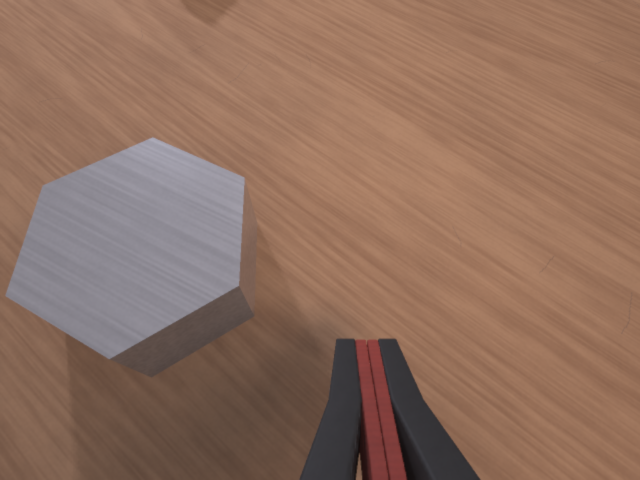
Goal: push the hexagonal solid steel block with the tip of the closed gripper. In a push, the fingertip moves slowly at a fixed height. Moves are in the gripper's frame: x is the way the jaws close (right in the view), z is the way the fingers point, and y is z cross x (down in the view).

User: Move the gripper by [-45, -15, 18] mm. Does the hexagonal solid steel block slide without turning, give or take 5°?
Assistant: Yes.

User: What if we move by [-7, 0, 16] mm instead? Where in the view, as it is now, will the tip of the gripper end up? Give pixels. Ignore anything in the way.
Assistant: [333, 324]

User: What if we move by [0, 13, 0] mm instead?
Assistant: [362, 406]
